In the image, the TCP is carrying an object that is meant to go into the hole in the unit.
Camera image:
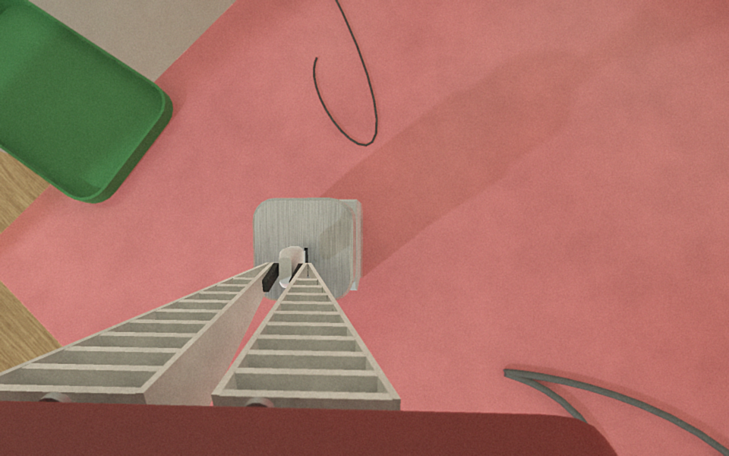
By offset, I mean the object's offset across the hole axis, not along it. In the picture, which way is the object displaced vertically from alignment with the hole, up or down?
Up
